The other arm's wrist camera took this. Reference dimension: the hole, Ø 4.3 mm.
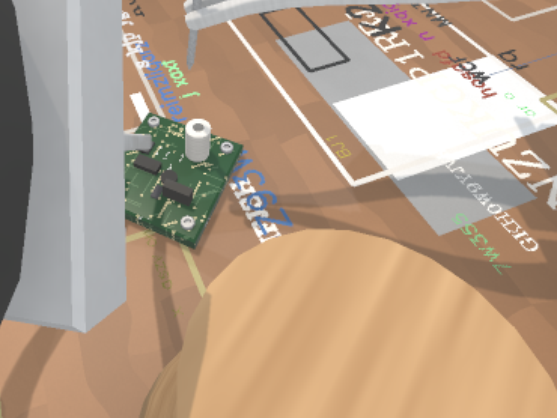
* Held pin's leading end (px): [189, 69]
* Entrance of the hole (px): [198, 127]
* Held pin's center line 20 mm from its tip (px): [193, 28]
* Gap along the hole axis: 21.5 mm
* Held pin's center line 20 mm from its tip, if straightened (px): [190, 22]
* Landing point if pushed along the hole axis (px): [188, 111]
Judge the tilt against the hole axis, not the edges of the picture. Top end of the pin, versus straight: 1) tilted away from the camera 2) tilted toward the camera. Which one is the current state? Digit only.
2
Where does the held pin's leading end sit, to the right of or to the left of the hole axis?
Left
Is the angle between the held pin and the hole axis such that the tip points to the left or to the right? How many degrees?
3.8° left
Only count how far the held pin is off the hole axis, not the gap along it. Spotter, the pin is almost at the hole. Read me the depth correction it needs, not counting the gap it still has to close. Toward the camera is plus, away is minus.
+8.3 mm
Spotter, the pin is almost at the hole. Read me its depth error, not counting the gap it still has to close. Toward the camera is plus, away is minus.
-8.3 mm
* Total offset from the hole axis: 9.2 mm
